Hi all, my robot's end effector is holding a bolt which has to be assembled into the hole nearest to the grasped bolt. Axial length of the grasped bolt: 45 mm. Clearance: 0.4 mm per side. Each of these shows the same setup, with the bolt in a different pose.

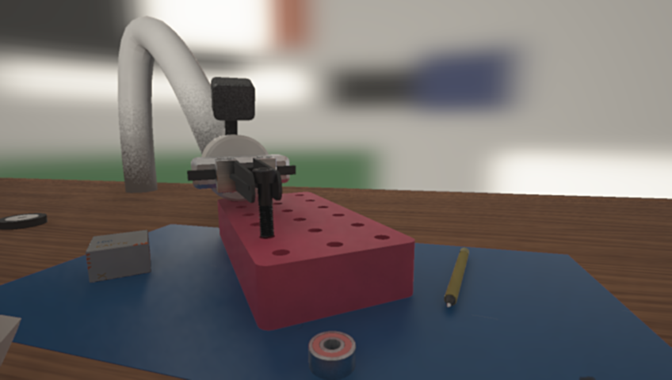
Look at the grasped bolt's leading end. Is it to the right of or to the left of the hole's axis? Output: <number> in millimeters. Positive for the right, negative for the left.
0.0
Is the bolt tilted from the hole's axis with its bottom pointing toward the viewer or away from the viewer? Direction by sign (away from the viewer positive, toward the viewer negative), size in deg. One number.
0

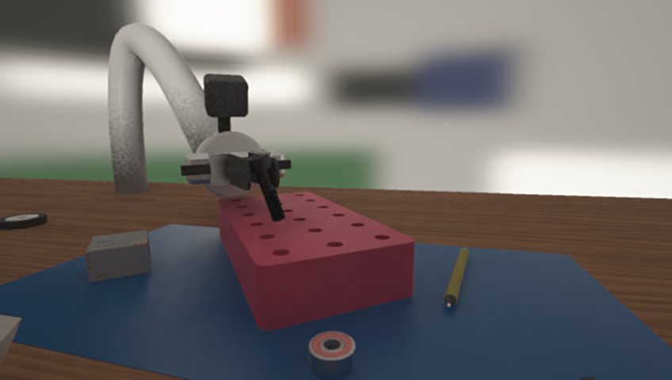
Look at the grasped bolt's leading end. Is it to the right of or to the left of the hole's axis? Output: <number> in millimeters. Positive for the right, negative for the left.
8.4
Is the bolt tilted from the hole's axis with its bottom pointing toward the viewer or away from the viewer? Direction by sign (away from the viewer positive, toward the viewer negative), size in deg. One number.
4

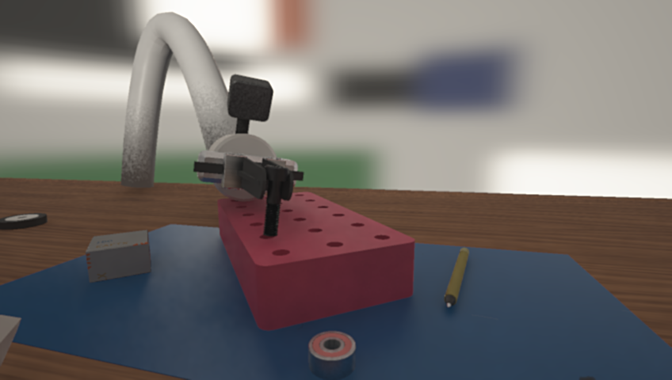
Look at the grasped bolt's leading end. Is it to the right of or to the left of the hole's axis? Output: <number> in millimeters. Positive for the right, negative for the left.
2.0
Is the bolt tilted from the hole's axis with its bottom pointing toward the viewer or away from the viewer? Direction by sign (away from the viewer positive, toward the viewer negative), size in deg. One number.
-2

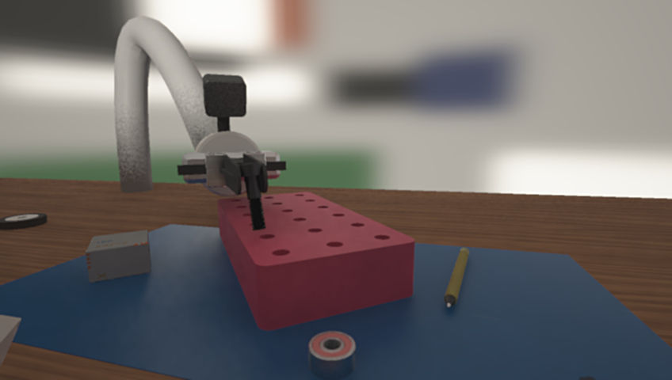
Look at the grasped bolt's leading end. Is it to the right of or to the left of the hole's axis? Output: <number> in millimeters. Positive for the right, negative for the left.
-5.0
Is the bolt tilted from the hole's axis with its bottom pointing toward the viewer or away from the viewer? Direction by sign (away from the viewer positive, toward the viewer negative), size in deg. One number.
-7

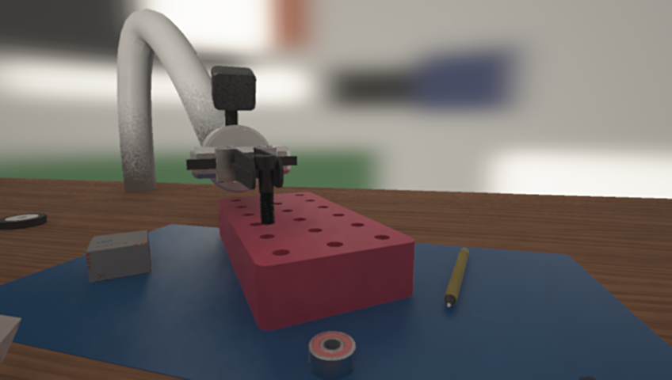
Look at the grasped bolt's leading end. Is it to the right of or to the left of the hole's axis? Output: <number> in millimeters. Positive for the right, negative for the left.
0.8
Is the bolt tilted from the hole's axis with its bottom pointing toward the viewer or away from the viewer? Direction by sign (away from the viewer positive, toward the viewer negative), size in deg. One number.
0

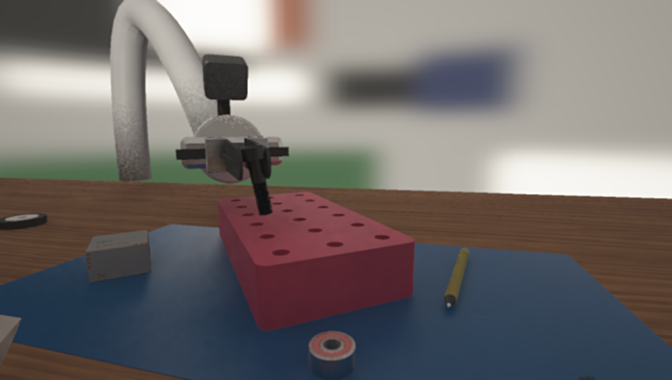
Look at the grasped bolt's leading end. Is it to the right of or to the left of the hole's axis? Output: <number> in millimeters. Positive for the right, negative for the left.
-0.2
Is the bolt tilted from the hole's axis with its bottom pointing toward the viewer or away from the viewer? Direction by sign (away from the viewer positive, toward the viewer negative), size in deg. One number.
1

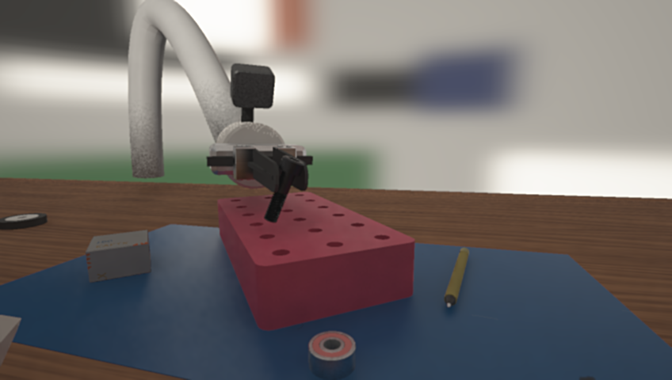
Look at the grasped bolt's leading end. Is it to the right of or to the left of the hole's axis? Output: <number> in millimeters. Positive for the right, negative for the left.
2.5
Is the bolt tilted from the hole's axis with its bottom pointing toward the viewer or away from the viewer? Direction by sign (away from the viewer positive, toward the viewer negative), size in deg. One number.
6

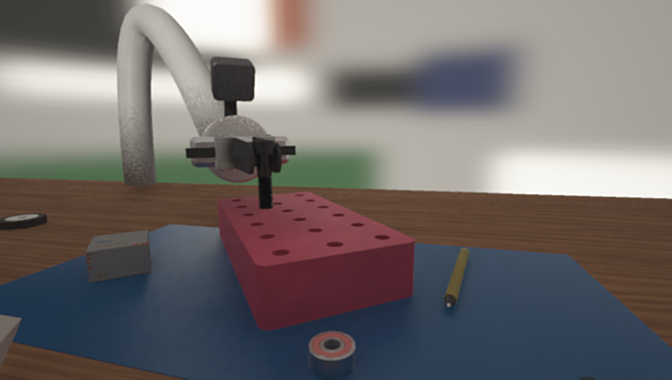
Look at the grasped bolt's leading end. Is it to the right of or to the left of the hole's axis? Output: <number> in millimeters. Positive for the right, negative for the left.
0.0
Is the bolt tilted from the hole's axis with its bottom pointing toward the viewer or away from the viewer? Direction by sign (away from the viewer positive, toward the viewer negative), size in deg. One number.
0
